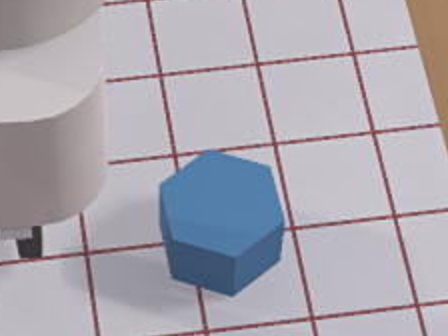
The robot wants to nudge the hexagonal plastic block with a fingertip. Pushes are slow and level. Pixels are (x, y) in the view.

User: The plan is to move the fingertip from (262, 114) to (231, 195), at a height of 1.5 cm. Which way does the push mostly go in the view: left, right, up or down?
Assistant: down

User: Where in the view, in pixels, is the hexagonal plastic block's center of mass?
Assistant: (220, 222)

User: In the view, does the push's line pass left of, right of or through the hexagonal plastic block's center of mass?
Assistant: Through it

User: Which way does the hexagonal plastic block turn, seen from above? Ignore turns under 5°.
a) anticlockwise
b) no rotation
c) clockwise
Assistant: b
